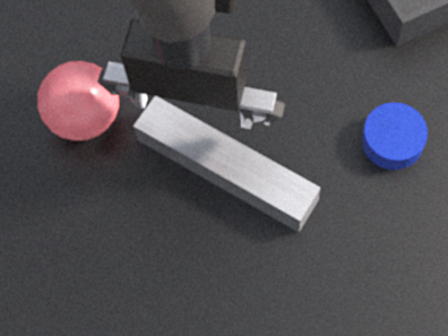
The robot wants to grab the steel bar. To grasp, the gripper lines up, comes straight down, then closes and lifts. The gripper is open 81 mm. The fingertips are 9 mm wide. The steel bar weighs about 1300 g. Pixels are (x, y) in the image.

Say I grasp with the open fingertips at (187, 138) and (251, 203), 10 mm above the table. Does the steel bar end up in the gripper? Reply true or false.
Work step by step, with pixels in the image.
Way in: a finger hits the steel bar at (256, 193).
Answer: false
